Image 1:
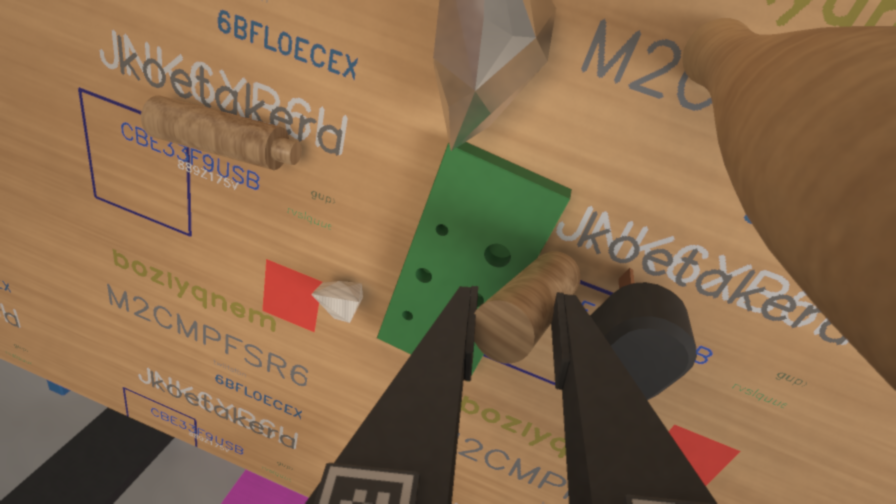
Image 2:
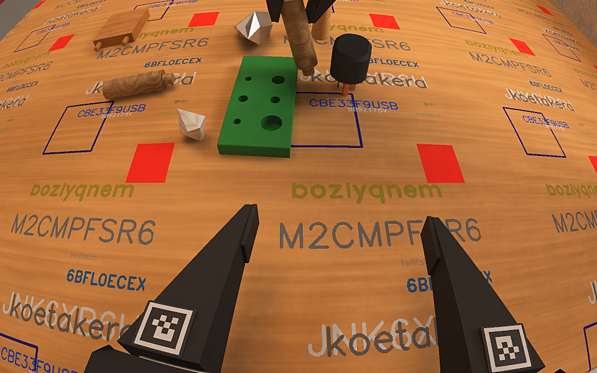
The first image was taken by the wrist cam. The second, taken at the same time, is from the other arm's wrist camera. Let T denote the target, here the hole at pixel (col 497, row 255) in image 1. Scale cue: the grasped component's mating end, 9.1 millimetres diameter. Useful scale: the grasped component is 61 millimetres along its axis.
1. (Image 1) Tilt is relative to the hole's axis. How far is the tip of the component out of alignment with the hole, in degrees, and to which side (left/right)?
13 degrees, right

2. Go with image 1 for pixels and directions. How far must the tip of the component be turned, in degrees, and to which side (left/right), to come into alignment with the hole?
13 degrees, left

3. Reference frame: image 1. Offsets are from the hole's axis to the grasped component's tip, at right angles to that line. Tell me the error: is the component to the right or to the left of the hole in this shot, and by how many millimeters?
To the right, 23.5 millimeters

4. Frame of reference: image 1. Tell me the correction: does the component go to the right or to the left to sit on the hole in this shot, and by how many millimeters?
To the left, 23.5 millimeters

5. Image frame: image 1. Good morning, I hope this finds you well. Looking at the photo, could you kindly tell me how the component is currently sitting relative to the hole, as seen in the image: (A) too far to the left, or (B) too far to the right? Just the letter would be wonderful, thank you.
B

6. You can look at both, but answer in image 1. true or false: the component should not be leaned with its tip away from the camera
true
